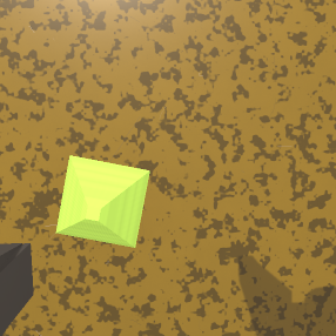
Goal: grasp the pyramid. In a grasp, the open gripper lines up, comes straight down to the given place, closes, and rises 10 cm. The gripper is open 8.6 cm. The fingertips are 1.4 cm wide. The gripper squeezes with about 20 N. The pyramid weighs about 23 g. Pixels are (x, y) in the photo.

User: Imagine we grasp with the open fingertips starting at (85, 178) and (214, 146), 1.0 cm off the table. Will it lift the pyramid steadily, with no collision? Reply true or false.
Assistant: false
